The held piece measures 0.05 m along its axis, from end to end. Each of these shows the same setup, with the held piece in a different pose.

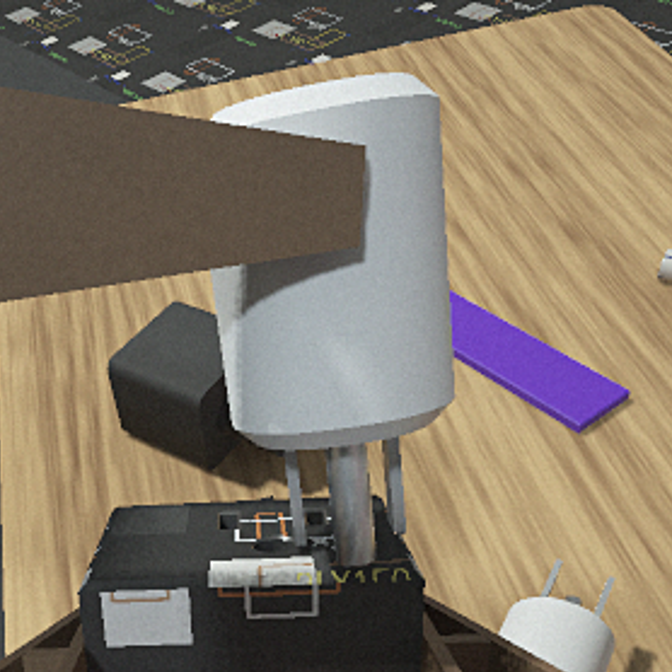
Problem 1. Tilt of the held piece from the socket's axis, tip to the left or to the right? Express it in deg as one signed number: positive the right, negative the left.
6
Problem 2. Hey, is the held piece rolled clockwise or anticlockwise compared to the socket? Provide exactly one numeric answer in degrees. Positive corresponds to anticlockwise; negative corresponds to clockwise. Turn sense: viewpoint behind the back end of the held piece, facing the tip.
-2
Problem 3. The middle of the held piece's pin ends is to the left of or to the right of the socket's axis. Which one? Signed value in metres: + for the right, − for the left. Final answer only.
0.0104
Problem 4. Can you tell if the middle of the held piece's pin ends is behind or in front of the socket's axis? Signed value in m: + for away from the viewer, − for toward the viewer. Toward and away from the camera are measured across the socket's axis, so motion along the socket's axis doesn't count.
-0.0113
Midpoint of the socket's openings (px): (273, 529)

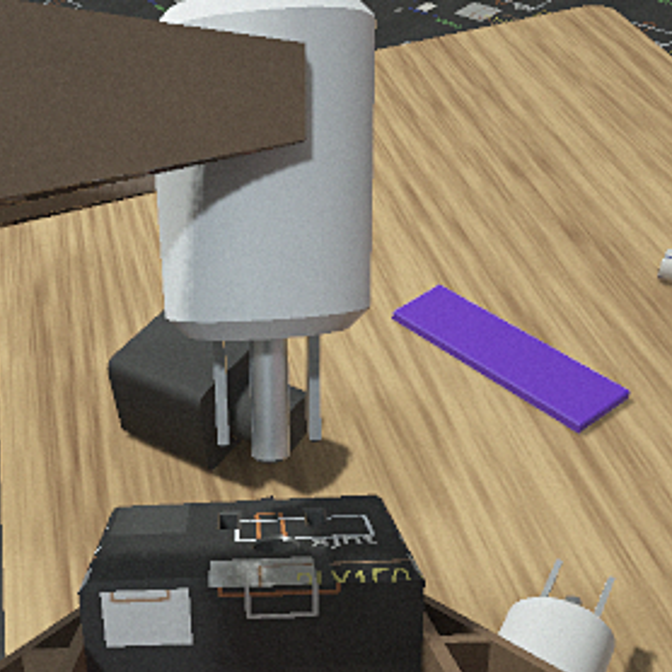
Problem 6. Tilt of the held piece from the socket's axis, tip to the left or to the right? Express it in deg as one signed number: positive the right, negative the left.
0
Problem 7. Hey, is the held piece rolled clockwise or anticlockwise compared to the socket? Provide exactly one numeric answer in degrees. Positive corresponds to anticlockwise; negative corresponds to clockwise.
0
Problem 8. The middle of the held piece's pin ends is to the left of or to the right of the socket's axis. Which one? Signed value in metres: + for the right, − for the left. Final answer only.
-0.0002
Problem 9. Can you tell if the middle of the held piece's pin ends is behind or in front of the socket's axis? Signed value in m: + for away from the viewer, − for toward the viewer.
0.0000
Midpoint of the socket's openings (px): (273, 529)

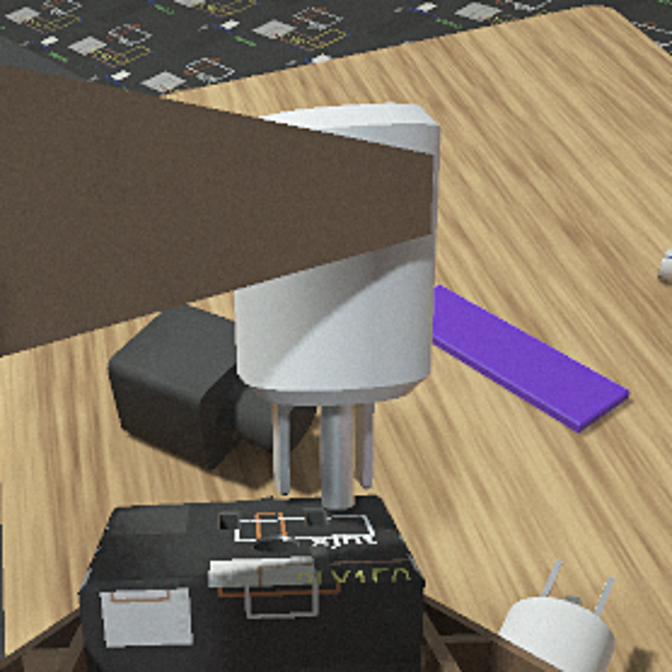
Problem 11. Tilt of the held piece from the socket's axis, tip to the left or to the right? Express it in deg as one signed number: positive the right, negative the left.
0
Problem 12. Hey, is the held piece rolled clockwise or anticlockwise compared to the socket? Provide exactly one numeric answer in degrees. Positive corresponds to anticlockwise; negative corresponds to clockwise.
6
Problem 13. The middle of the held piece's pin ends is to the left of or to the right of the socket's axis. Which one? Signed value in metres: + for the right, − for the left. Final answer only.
0.0081
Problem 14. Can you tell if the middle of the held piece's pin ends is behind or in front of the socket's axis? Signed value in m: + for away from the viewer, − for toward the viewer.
0.0103
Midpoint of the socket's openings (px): (273, 529)

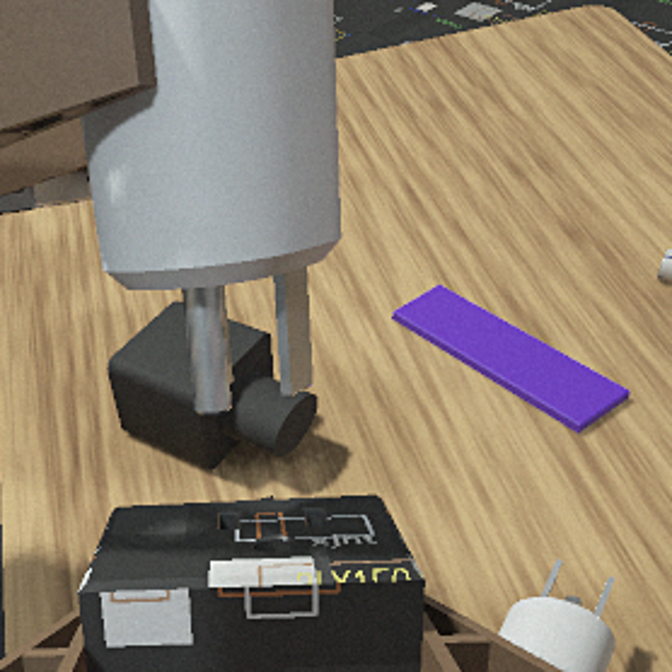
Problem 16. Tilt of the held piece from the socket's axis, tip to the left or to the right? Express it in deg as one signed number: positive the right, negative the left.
3
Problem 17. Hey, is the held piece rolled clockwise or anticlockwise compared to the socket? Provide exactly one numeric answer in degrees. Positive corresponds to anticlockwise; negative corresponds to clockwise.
-31
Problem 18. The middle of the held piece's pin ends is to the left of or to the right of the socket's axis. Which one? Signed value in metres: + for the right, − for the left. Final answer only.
-0.0044
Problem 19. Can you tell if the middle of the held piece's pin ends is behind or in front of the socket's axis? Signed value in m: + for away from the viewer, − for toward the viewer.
-0.0008
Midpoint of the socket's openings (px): (273, 529)

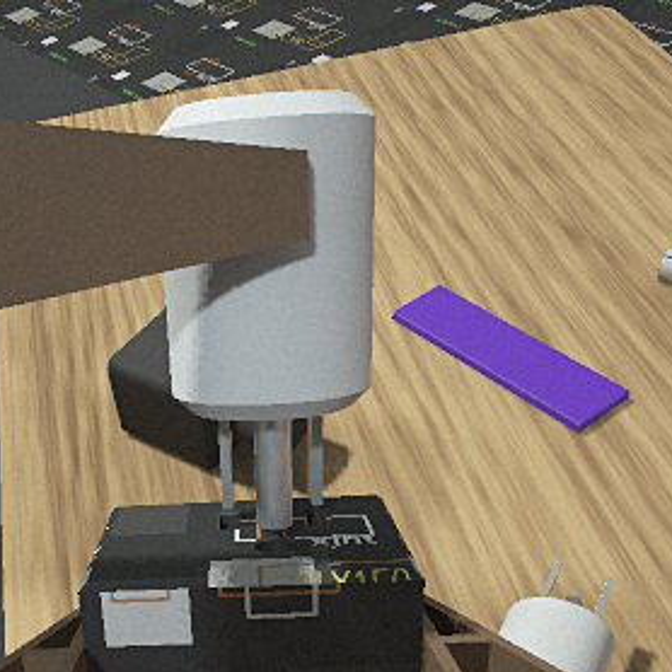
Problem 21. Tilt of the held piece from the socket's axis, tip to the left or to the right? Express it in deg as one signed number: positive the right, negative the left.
0
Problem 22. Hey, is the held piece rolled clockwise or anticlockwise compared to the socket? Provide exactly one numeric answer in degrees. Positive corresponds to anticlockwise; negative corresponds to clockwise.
0
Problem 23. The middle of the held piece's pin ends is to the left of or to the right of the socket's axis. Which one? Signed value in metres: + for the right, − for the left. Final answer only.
0.0000
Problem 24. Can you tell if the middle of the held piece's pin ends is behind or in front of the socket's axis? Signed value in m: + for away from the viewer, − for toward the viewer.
0.0000
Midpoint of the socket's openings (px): (273, 529)

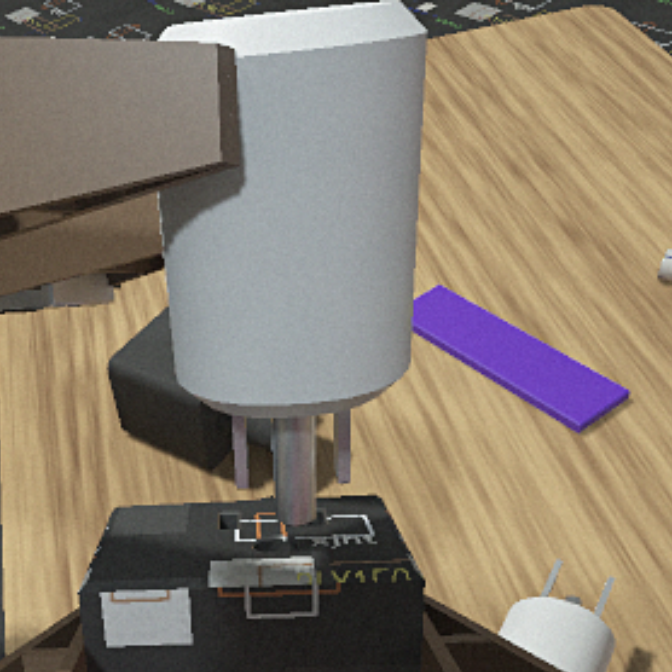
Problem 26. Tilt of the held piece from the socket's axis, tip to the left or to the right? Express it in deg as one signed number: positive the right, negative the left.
1
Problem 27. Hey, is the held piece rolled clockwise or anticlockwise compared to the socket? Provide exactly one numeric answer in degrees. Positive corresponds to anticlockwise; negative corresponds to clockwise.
-1
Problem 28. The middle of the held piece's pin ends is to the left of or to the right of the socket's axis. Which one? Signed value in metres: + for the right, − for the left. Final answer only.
0.0027
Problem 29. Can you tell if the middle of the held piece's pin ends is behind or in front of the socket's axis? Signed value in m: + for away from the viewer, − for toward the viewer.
-0.0122
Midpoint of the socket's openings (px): (273, 529)

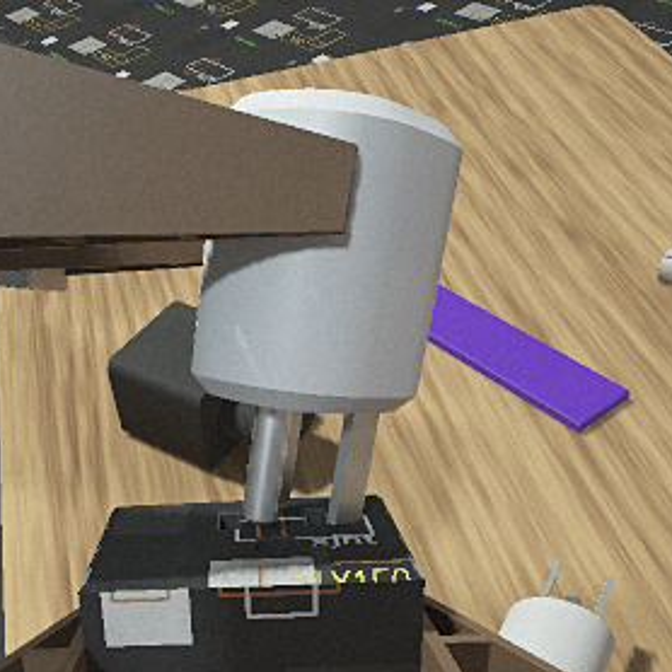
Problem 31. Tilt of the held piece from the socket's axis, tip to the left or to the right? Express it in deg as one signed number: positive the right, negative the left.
-9
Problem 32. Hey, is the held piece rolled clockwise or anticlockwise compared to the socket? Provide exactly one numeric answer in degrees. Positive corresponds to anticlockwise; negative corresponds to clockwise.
-41
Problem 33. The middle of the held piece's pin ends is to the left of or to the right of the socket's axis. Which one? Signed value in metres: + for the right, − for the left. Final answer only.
0.0017
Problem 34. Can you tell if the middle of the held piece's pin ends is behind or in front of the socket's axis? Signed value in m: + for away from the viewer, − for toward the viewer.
-0.0002
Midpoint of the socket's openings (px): (273, 529)

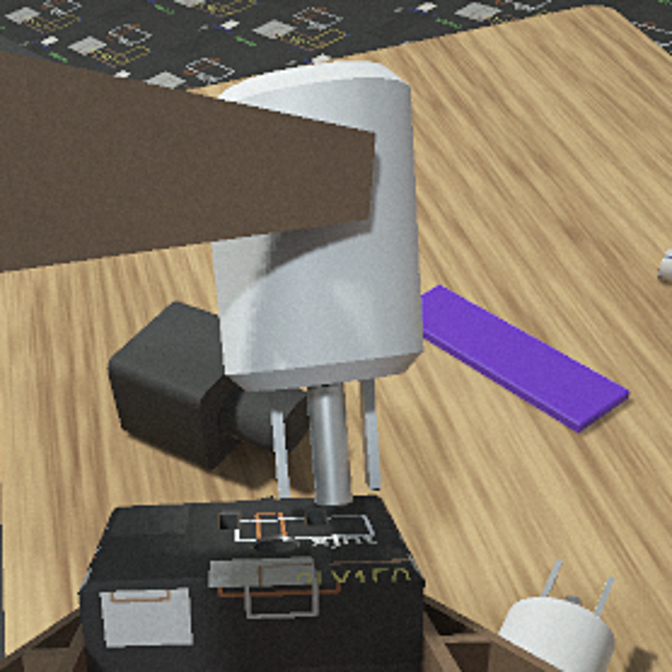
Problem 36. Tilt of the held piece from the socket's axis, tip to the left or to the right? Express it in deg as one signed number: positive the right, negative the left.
4
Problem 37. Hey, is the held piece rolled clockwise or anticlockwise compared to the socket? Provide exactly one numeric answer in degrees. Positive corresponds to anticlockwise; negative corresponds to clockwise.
-1
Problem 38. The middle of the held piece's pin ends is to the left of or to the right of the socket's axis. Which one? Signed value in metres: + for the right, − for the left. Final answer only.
0.0081
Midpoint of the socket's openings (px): (273, 529)
